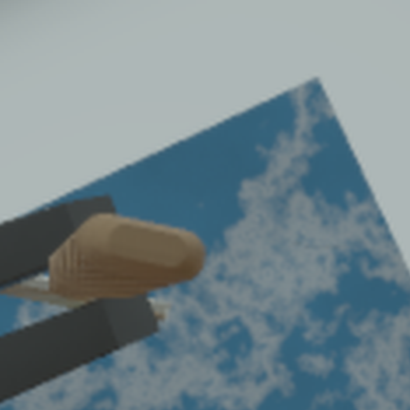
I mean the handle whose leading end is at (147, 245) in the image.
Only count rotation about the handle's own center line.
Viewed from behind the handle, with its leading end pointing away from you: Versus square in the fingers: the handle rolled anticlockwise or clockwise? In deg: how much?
anticlockwise, 32 degrees

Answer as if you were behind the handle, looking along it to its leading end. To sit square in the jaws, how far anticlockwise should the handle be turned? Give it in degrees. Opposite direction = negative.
-32

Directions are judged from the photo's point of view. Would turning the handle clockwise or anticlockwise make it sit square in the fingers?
anticlockwise

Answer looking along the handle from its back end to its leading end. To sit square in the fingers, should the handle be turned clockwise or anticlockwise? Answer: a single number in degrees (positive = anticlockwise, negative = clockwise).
-32
